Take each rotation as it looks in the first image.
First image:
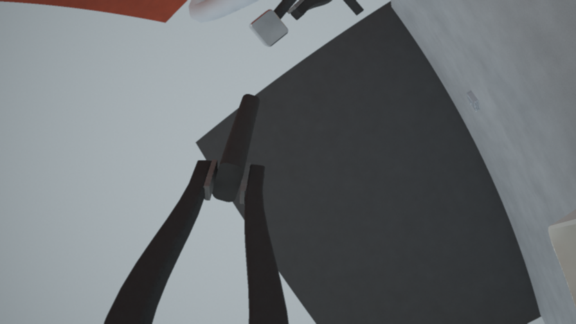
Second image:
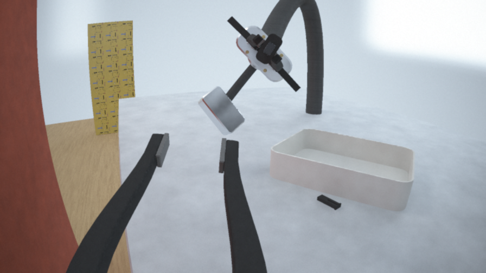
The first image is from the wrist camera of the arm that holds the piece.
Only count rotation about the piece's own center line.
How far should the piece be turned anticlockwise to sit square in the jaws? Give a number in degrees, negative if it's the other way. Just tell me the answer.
13
